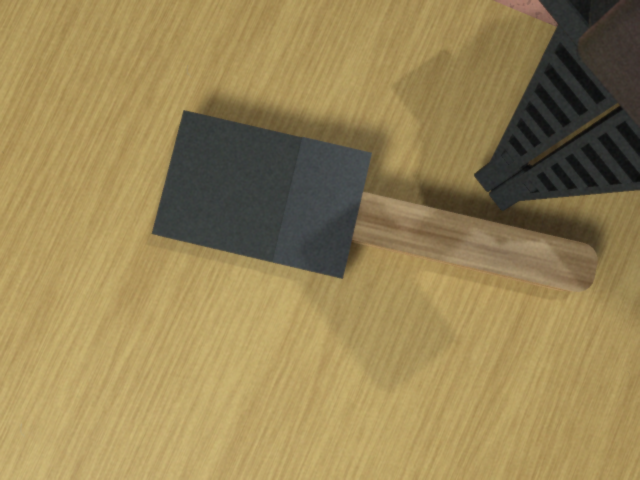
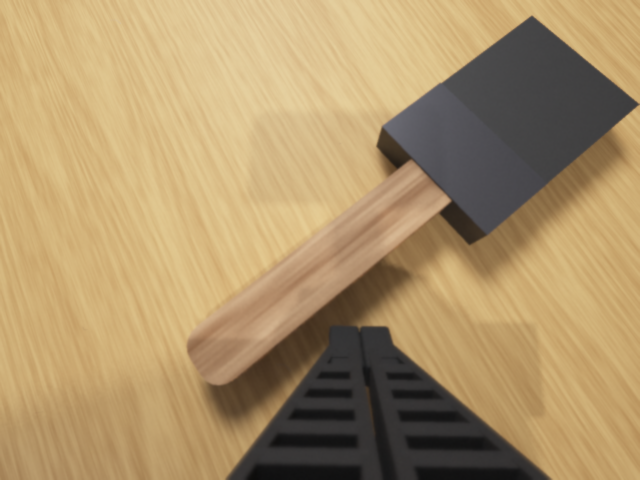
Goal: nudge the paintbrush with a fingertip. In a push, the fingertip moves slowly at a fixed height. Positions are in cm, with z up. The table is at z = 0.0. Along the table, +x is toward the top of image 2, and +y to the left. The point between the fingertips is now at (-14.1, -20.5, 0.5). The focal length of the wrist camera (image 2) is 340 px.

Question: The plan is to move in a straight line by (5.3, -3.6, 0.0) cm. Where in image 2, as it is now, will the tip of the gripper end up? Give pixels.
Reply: (460, 170)

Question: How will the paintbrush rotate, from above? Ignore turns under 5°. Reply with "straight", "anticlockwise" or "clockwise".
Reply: straight

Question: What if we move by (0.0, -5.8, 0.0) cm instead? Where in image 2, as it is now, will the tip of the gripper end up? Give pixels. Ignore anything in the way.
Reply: (553, 335)
